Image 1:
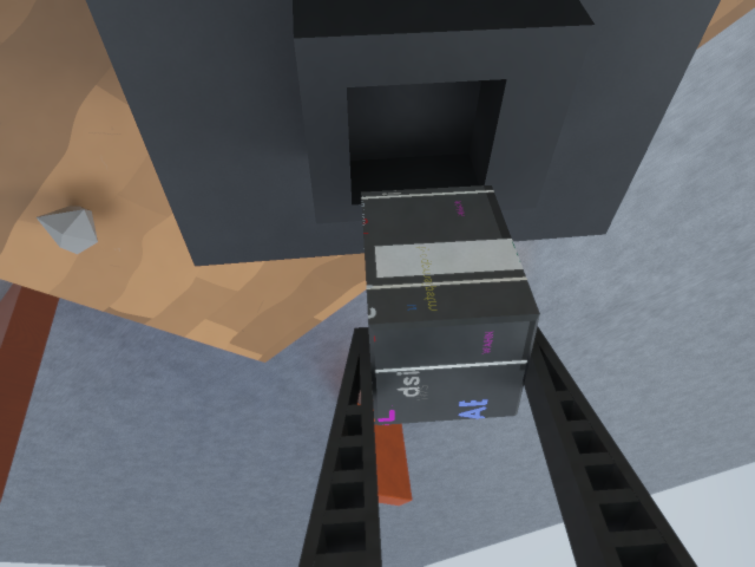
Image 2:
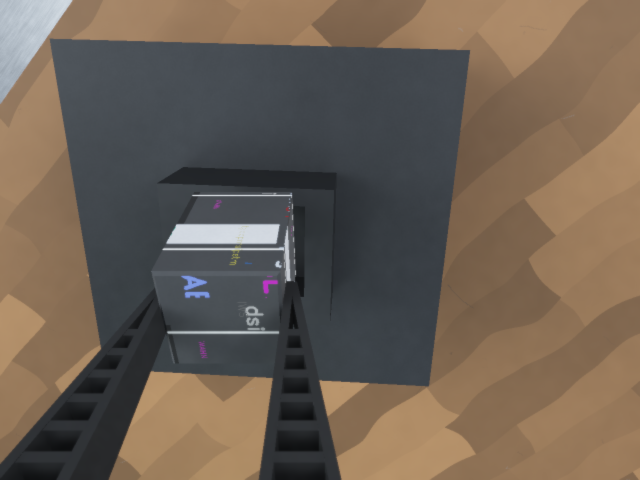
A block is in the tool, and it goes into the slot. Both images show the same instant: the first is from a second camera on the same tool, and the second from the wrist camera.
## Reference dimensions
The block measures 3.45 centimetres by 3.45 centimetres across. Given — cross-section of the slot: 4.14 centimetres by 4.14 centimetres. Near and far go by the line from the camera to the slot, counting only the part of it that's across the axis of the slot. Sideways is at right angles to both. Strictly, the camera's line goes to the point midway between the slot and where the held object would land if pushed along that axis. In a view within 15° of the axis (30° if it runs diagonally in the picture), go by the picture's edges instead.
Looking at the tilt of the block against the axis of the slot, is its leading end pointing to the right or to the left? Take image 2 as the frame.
Left

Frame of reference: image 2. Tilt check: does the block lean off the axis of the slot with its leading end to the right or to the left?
Left

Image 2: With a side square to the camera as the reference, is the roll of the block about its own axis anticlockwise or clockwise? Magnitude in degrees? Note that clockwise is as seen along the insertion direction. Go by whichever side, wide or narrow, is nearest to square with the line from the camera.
Anticlockwise, 18 degrees

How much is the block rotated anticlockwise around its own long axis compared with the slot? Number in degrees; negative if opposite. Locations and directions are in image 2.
+1

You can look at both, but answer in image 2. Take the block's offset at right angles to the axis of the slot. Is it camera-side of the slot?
Yes.

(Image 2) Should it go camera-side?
No.

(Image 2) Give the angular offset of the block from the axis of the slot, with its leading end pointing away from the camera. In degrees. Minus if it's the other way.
-8
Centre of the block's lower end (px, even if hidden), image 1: (424, 238)
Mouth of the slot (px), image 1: (422, 147)
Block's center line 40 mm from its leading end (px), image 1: (444, 343)
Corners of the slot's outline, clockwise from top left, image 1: (346, 87), (506, 79), (482, 195), (351, 205)
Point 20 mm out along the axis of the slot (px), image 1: (433, 197)
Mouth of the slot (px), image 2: (256, 251)
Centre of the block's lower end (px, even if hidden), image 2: (248, 232)
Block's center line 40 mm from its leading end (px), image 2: (228, 300)
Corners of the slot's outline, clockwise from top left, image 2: (204, 202), (305, 206), (304, 297), (210, 292)
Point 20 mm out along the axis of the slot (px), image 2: (246, 270)
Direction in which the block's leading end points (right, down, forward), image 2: [0.00, -0.53, 0.85]
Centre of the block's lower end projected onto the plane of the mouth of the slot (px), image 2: (258, 215)
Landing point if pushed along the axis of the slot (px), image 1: (414, 189)
